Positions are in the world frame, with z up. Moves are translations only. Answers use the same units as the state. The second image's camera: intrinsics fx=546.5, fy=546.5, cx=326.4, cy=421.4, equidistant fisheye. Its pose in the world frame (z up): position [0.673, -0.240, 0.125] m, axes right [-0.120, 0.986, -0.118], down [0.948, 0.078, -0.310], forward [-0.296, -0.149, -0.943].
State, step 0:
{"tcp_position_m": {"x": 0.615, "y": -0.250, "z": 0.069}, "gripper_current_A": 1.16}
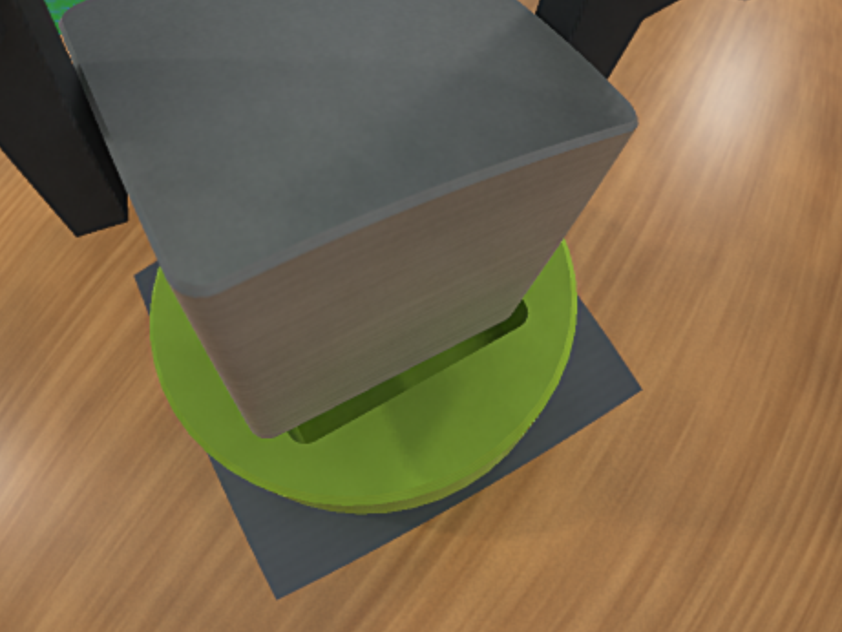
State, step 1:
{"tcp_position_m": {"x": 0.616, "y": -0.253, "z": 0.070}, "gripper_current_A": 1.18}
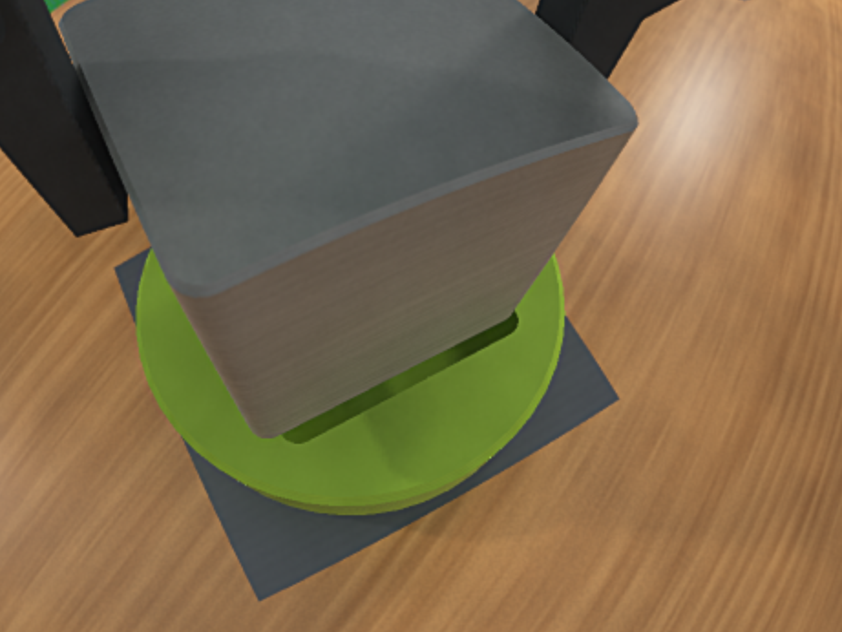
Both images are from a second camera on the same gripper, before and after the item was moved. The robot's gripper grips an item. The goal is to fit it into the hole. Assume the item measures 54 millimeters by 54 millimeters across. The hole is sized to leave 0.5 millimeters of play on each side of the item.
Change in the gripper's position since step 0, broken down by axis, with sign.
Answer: {"x": 0.001, "y": -0.003, "z": 0.001}

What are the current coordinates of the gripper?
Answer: {"x": 0.616, "y": -0.253, "z": 0.070}

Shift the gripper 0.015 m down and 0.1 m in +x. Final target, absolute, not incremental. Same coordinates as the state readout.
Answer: {"x": 0.716, "y": -0.253, "z": 0.055}
